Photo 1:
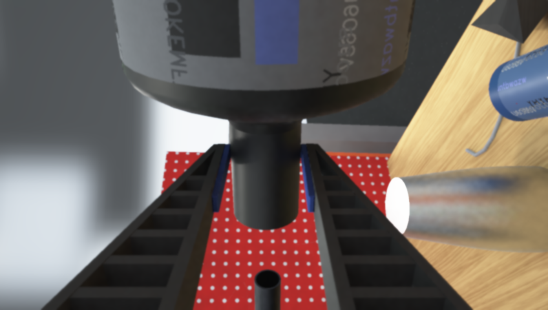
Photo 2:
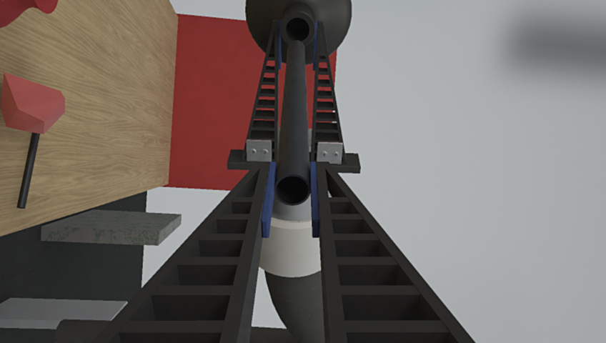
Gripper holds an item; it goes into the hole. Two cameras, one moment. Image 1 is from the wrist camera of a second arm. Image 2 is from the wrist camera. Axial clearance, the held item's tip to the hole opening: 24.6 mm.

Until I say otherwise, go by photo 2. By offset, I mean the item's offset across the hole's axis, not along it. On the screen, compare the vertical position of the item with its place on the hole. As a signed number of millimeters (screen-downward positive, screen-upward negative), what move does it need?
-4.2 mm
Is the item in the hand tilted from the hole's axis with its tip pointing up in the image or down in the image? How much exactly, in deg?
1 deg down
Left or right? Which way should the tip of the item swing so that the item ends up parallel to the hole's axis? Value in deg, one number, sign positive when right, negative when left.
1
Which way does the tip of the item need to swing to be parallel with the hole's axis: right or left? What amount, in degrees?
1 deg right
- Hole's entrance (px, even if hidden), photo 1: [266, 210]
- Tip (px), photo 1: [267, 279]
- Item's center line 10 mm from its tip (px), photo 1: [267, 300]
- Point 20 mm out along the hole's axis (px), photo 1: [266, 259]
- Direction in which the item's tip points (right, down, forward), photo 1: [0.01, -0.87, -0.49]
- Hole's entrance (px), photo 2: [297, 29]
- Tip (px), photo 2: [296, 48]
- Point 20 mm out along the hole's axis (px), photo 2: [297, 38]
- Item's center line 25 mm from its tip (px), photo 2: [295, 61]
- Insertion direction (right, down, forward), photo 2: [0.00, -0.50, 0.87]
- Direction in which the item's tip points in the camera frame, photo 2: [-0.01, -0.47, 0.88]
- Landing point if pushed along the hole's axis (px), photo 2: [296, 37]
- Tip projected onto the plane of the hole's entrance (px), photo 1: [267, 218]
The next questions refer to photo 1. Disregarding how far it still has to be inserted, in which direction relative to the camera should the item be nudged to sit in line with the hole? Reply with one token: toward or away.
away
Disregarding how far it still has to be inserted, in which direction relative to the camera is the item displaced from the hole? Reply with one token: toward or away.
toward
